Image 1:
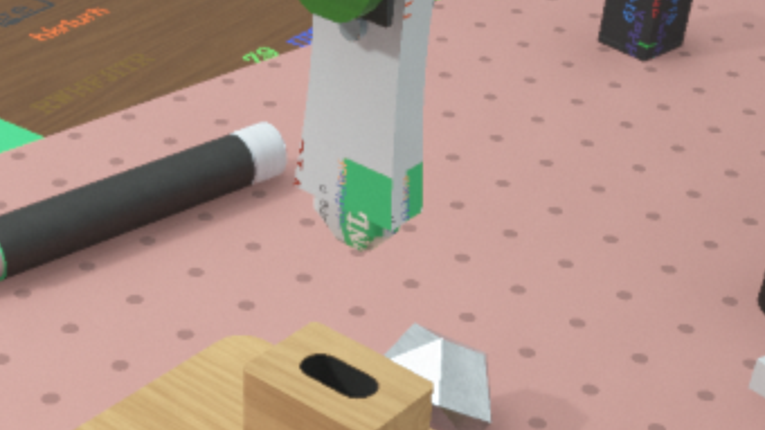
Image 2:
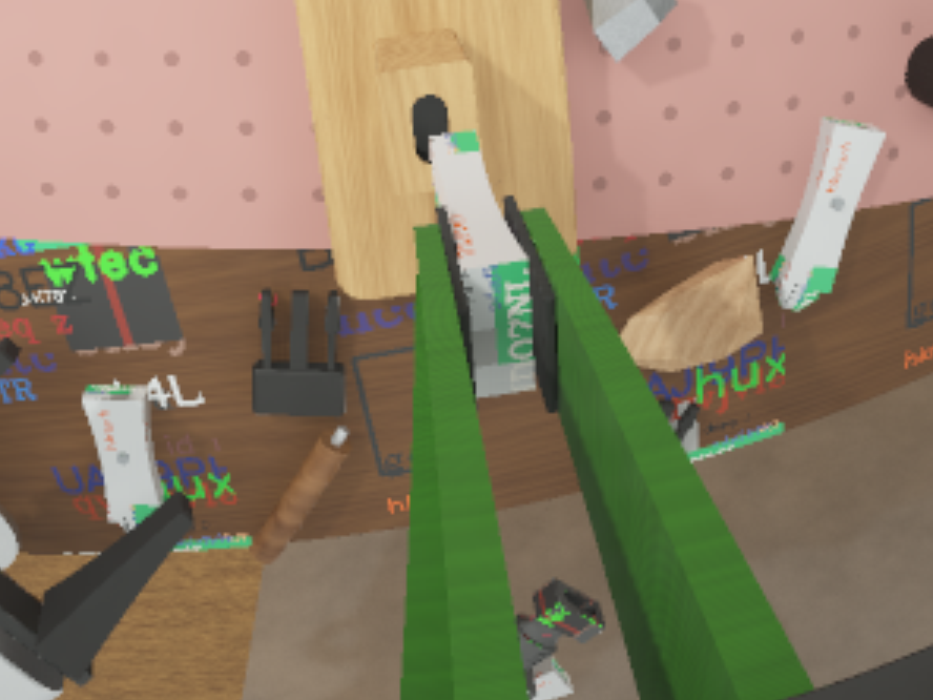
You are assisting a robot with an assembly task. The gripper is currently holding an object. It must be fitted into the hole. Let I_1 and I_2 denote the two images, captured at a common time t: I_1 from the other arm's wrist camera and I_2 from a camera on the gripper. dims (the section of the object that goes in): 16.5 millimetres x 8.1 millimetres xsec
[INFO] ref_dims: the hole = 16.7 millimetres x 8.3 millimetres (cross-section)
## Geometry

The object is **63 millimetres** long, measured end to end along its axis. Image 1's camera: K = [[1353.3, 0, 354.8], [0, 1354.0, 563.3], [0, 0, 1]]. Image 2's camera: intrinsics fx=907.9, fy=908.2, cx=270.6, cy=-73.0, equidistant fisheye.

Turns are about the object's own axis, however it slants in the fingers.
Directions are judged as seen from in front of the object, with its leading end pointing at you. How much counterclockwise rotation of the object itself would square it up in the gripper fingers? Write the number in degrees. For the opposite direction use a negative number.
0
